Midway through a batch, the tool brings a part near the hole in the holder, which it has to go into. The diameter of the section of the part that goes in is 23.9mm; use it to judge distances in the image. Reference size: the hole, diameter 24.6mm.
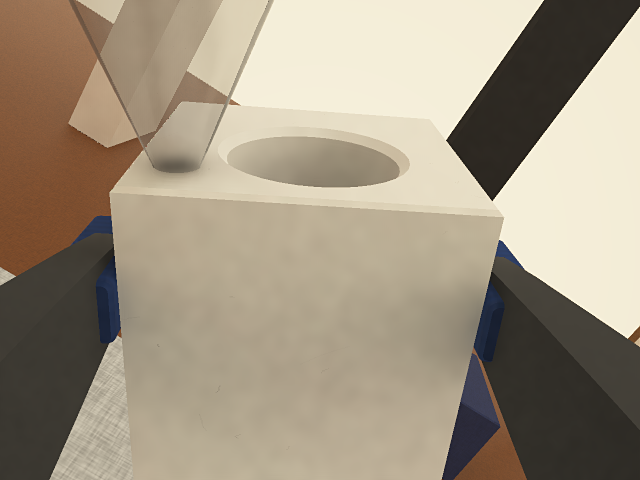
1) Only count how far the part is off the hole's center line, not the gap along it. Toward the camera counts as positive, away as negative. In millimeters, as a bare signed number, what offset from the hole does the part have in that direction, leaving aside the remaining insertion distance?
8.1

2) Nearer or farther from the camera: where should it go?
farther

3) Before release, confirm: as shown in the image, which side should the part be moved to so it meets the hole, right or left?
Right
